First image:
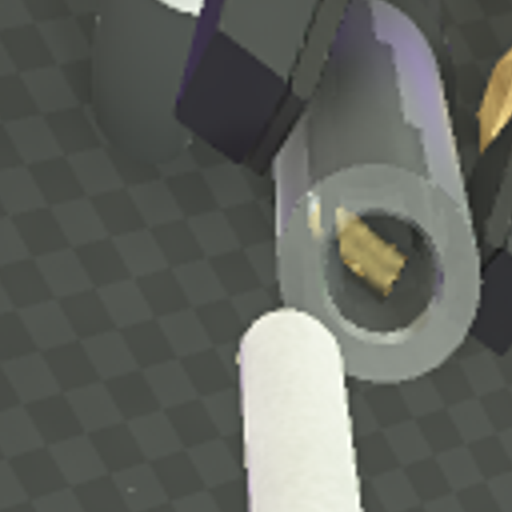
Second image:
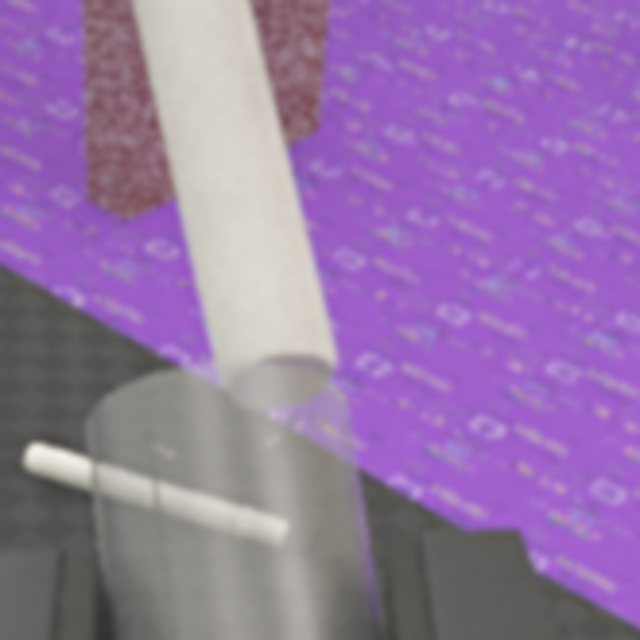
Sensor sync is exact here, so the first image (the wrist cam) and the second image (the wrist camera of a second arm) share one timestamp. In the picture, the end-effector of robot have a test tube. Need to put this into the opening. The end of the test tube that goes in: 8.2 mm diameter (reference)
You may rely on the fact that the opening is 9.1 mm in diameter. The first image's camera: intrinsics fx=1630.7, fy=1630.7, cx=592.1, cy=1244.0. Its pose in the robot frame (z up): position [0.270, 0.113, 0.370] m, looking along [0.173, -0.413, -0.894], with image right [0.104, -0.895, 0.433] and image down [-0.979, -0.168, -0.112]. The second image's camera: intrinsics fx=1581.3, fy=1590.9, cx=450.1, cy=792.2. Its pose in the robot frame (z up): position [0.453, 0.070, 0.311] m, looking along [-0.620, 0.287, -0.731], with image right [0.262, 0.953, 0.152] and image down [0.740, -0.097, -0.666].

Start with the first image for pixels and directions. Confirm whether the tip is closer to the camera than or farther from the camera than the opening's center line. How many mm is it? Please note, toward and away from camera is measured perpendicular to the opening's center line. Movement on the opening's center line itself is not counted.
Farther, 4 mm
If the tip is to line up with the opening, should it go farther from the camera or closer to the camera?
Closer
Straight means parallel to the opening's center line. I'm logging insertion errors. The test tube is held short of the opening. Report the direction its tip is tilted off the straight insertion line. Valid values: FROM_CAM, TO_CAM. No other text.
TO_CAM
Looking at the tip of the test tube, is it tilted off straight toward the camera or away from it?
Toward
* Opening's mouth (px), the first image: (380, 278)
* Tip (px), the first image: (289, 355)
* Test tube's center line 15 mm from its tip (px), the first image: (301, 466)
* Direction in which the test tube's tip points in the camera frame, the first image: [-0.15, -0.85, 0.51]
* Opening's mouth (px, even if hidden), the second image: (218, 420)
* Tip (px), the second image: (281, 381)
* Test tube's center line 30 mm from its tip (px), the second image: (194, 16)
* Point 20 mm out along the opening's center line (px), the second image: (180, 132)
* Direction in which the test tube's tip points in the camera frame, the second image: [0.24, 0.95, -0.22]
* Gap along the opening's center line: 5 mm
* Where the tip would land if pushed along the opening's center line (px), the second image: (291, 457)
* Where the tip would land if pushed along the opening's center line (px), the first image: (288, 326)
